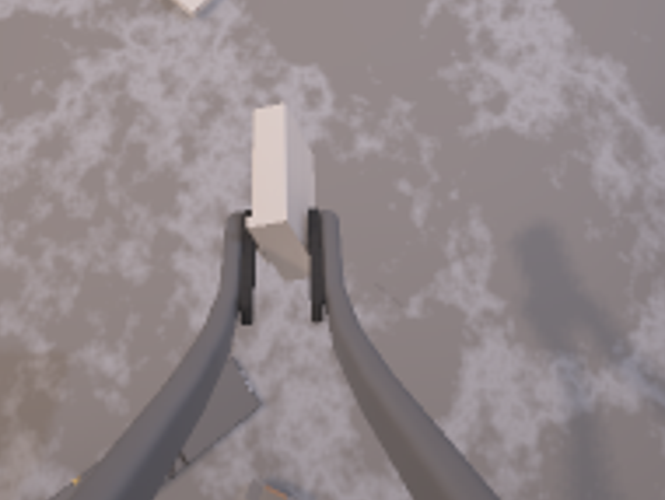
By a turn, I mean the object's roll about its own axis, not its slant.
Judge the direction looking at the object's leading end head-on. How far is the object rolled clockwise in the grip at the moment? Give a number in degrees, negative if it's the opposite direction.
16.8
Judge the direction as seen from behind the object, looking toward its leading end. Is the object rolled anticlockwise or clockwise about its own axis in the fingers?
Anticlockwise
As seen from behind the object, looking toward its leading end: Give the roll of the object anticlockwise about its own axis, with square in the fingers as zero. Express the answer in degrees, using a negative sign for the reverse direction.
16.8
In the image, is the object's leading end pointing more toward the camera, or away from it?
Away
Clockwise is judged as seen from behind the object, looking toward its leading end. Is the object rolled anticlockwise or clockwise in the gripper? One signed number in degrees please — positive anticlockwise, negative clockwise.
16.8
